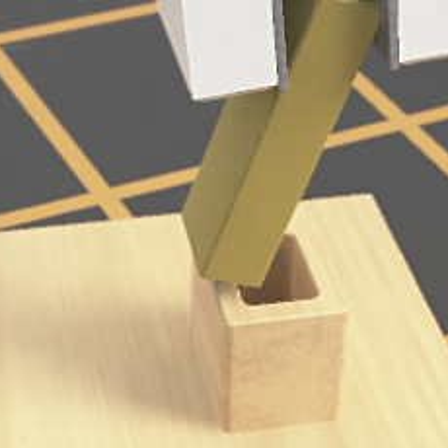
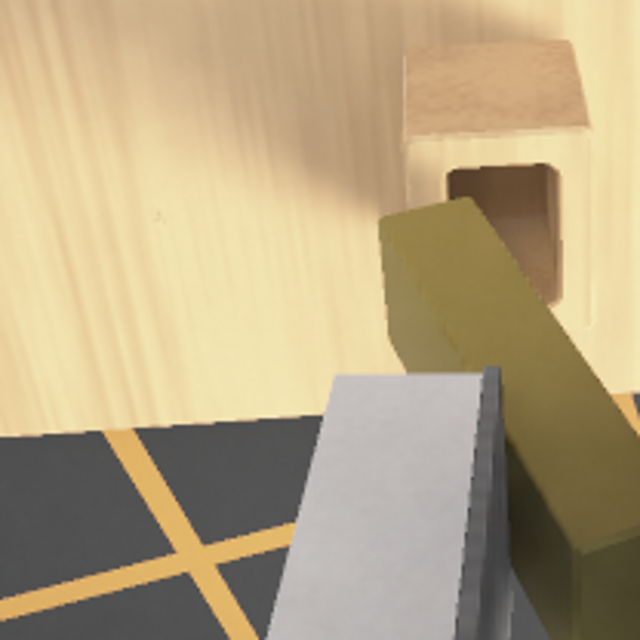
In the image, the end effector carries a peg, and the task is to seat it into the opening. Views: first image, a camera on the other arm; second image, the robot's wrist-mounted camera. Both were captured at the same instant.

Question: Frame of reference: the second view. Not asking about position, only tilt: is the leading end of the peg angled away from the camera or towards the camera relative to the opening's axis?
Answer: Towards
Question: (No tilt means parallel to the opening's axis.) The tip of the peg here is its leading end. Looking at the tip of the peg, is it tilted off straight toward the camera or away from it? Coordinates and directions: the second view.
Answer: Toward
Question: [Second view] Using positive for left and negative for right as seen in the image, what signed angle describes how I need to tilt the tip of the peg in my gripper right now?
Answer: -18.8°
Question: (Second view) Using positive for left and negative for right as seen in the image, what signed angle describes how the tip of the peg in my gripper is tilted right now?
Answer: 18.8°
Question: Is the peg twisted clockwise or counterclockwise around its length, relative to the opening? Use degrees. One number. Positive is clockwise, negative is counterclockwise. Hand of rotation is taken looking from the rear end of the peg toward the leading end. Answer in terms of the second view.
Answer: 0.4
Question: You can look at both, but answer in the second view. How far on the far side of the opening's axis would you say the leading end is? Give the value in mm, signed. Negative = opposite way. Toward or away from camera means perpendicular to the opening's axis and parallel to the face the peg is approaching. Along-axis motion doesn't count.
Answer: 0
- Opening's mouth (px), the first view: [269, 267]
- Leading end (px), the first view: [219, 252]
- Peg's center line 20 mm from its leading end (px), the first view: [279, 111]
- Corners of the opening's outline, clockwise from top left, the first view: [220, 238], [291, 231], [320, 296], [245, 305]
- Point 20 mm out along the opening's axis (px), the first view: [274, 122]
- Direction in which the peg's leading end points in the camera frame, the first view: [-0.36, 0.71, 0.61]
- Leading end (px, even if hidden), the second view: [428, 268]
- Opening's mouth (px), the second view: [503, 240]
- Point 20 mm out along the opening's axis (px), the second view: [518, 391]
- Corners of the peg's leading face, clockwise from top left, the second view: [380, 218], [466, 197], [472, 315], [392, 337]
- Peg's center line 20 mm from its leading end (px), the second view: [523, 422]
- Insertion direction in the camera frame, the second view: [-0.11, -0.56, 0.82]
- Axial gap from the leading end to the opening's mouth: 3 mm
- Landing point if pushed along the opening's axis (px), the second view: [428, 247]
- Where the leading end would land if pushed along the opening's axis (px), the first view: [218, 273]
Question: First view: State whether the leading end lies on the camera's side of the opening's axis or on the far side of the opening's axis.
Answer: Camera's side
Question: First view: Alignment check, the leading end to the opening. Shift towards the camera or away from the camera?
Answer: Away
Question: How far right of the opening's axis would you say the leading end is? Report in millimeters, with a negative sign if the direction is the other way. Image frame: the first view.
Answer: -6
